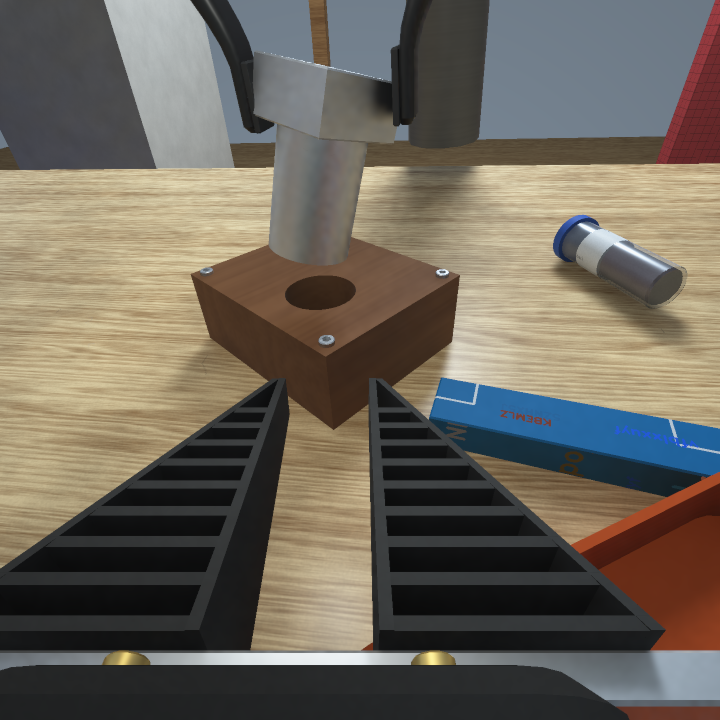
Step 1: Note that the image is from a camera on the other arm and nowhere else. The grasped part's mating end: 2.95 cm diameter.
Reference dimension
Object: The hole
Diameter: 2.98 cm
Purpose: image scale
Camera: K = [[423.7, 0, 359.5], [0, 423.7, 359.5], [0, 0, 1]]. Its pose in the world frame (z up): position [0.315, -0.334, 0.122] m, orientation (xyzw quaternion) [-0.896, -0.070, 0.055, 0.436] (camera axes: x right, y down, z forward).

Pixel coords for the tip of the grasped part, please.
(308, 248)
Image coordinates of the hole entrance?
(320, 291)
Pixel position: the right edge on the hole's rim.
(355, 288)
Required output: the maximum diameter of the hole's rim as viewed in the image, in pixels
71 px
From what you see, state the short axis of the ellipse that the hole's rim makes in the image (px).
34 px
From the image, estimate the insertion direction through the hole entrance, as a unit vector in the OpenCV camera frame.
[0.04, 0.79, 0.61]
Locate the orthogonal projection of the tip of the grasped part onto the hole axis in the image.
(315, 241)
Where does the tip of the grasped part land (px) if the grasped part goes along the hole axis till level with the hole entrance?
(314, 300)
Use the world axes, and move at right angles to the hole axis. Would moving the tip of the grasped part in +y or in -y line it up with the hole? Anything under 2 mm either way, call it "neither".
+y
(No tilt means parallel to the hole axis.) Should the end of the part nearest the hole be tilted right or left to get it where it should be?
right
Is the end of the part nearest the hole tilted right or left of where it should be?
left
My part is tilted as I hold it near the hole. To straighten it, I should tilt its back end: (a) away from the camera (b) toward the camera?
b
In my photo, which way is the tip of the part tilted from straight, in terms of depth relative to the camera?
Toward the camera
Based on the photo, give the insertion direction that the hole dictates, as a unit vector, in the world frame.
[0.00, 0.00, -1.00]
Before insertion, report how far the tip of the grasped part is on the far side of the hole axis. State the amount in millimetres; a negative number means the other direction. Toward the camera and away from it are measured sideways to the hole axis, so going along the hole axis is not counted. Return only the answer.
-7.0
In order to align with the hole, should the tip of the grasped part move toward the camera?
no
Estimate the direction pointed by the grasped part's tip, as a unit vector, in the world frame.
[-0.21, -0.10, -0.97]
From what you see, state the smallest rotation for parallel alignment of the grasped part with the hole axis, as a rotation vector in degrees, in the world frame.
[6, -12, 0]
